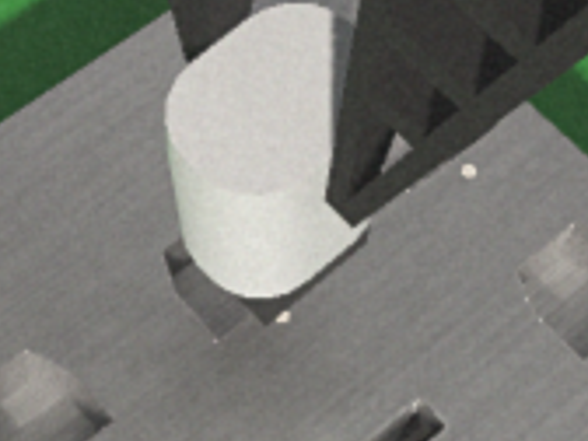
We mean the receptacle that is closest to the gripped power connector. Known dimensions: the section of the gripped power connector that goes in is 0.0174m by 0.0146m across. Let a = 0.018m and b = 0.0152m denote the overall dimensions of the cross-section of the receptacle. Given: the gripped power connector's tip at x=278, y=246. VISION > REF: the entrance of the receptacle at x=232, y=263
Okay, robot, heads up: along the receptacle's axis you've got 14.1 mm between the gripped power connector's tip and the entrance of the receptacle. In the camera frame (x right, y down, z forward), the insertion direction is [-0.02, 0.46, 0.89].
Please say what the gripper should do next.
Swing the gripped power connector's upper end 5° right and 6° away from the camera, pivoting on its tip. Shift the gripped power connector 5.8 mm left and 3.4 mm away from the camera. Then slide it straight in.
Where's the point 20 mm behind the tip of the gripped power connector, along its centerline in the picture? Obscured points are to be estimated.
x=277, y=181
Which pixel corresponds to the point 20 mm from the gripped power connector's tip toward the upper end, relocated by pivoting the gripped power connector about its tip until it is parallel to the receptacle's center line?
x=296, y=168
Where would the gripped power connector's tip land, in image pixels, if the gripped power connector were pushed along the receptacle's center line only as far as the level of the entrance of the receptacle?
x=268, y=292
